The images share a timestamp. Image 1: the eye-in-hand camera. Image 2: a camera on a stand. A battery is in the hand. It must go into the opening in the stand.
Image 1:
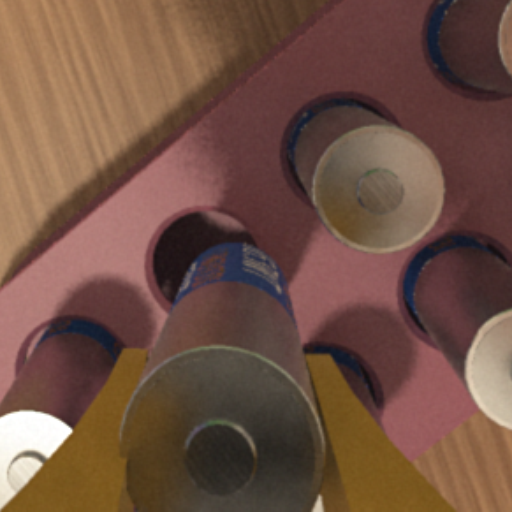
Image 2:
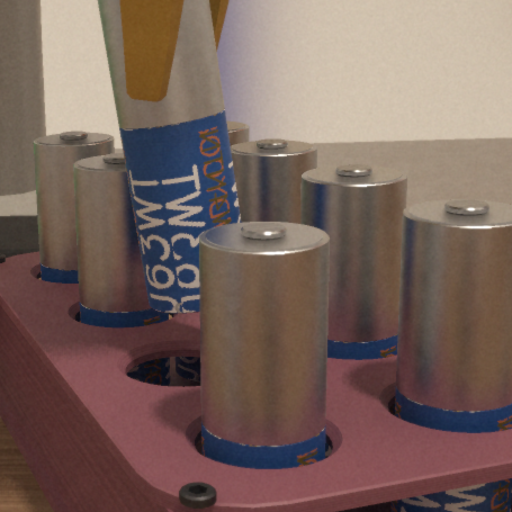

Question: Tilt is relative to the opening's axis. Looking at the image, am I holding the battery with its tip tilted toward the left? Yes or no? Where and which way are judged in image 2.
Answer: No
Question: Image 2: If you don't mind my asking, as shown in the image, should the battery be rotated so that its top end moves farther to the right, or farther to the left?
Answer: Its top end should move 8° farther to the right.
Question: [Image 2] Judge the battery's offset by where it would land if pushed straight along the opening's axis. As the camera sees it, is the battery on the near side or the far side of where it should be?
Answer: the far side
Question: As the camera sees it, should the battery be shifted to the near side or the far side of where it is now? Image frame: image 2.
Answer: the near side
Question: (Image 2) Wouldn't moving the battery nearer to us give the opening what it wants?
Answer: Yes
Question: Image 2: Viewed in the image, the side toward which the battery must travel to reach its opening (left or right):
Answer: Left
